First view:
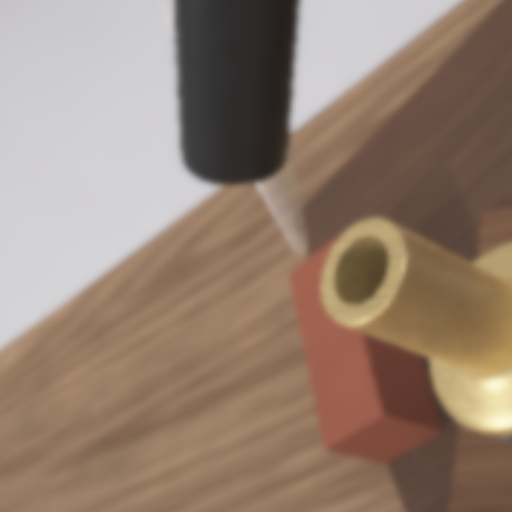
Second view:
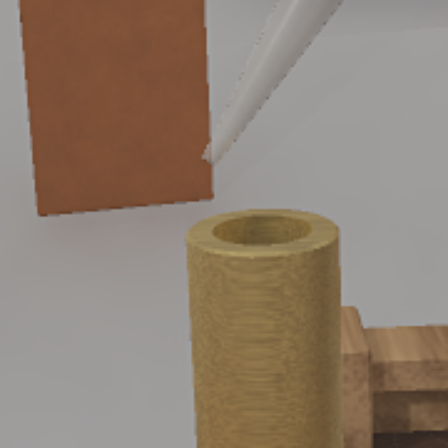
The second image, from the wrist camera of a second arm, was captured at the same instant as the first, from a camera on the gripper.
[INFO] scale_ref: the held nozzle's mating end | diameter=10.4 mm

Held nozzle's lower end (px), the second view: [209, 161]

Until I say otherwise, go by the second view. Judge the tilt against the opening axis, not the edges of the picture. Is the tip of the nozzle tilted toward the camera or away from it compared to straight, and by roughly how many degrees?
Toward the camera, 8°

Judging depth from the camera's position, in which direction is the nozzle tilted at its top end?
Away from the camera's position
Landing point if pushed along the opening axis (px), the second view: [211, 224]

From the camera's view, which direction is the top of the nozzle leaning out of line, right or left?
Right

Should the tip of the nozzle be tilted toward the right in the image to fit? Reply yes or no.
yes

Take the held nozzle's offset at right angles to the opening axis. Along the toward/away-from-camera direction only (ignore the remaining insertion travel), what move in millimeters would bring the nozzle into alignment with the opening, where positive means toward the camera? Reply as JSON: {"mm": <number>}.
{"mm": 3.3}

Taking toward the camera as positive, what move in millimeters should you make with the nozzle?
3.3 mm
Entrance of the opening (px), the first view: [360, 270]
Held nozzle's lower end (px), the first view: [300, 249]
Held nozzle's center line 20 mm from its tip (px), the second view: [291, 27]
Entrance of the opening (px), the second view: [262, 229]
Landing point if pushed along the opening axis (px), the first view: [333, 264]
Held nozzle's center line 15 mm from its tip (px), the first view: [284, 200]
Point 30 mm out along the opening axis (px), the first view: [232, 211]
